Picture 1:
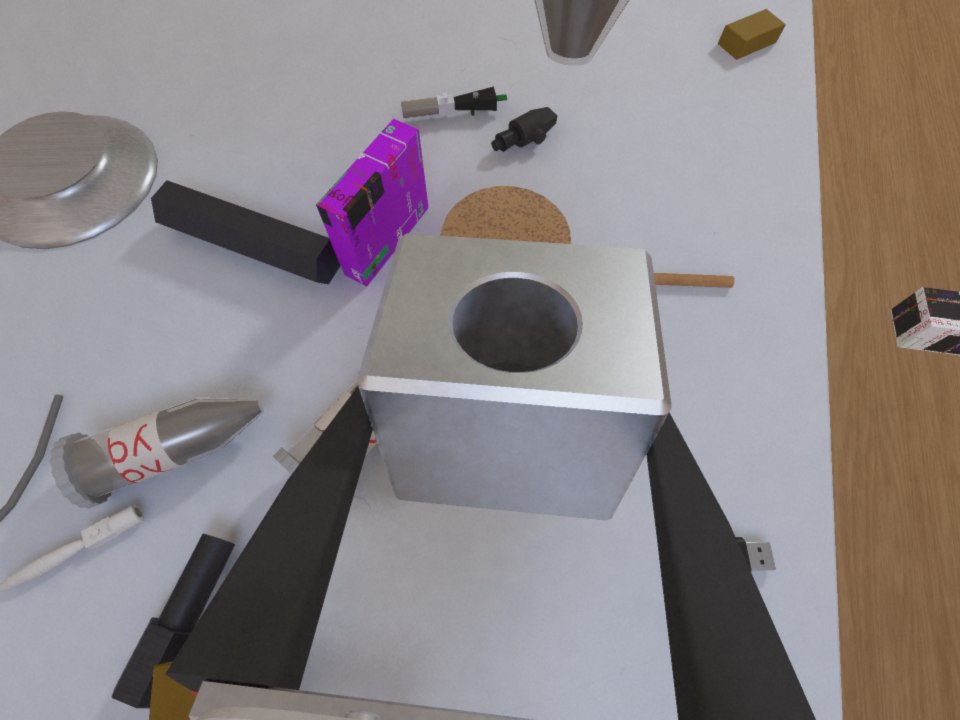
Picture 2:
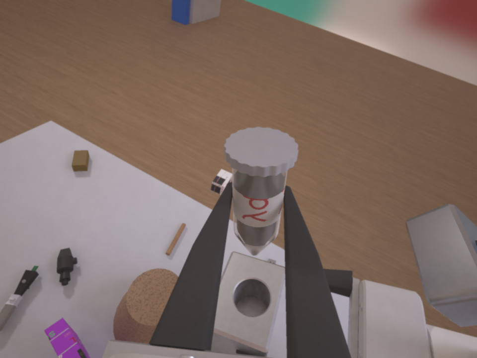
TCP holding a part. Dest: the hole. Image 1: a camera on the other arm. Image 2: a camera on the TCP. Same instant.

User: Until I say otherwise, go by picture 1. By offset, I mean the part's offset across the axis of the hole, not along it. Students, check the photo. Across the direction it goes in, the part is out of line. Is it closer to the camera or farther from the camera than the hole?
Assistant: Farther
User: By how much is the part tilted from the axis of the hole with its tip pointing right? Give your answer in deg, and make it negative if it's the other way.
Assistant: -3
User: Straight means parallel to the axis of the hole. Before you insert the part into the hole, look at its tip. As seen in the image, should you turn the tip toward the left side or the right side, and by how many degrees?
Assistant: The right side, 3 degrees
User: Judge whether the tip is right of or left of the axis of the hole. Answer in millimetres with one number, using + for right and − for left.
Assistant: 5.2
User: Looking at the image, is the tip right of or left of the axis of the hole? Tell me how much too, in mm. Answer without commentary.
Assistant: Right, 5.2 mm
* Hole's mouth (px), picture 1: (515, 318)
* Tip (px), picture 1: (569, 55)
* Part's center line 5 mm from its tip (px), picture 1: (575, 18)
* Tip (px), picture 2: (254, 251)
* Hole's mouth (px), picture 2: (252, 296)
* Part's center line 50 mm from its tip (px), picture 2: (257, 198)
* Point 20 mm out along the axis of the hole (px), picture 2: (252, 285)
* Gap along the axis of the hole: 59.4 mm
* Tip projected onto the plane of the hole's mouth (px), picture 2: (252, 289)
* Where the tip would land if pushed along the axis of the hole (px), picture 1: (537, 315)
